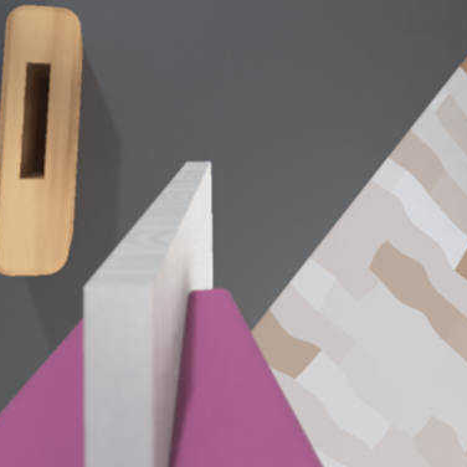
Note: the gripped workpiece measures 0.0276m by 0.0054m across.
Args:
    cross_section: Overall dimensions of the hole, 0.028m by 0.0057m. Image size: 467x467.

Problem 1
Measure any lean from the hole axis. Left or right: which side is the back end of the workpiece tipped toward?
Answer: Left
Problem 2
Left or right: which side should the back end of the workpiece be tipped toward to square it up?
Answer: Right
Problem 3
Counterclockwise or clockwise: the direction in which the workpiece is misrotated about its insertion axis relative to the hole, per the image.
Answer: counterclockwise
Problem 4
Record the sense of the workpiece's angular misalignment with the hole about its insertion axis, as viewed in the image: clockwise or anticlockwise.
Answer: anticlockwise
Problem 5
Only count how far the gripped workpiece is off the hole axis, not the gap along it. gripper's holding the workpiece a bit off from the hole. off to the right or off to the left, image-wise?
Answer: to the right
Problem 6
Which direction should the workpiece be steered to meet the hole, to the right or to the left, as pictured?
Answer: It should be steered to the left.
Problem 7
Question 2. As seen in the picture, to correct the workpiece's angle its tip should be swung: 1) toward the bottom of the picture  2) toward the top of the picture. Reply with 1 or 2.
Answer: 1
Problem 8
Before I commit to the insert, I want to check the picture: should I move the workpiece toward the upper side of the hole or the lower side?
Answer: Move it toward the upper side in the picture.
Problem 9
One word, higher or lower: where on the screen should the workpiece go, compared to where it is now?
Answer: higher
